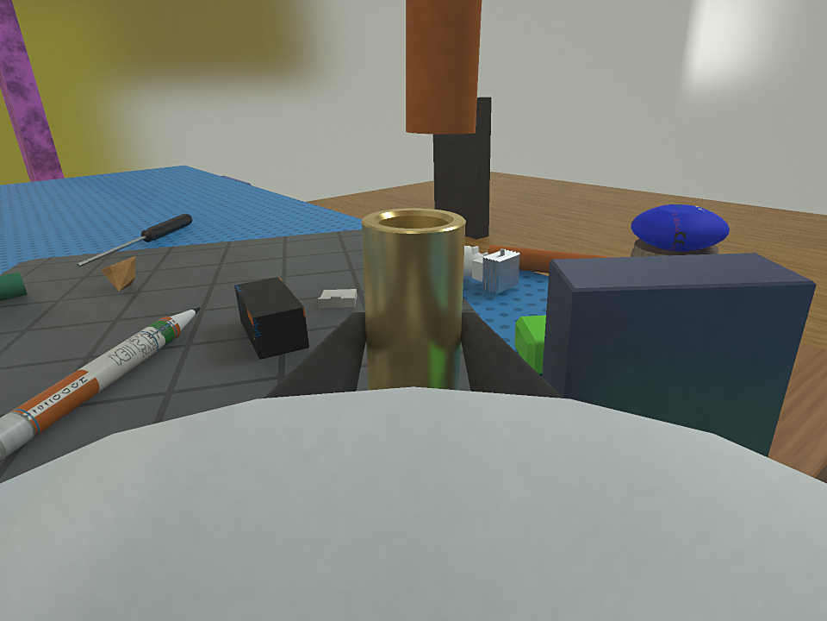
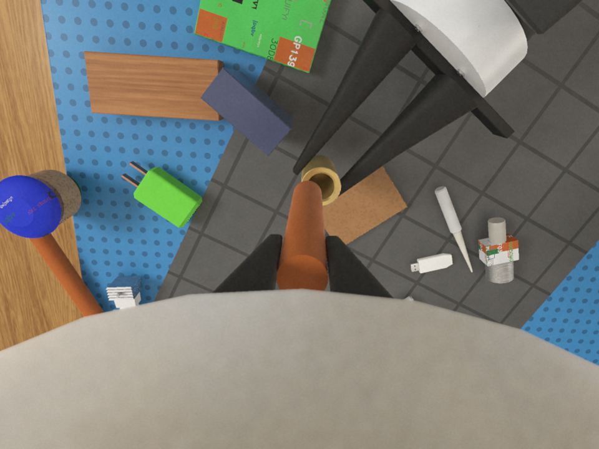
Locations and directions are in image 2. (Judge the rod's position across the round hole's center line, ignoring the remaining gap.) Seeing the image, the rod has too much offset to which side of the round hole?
The left
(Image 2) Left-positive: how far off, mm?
7.9 mm
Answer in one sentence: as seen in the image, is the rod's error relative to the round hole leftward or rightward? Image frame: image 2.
Its error is leftward.
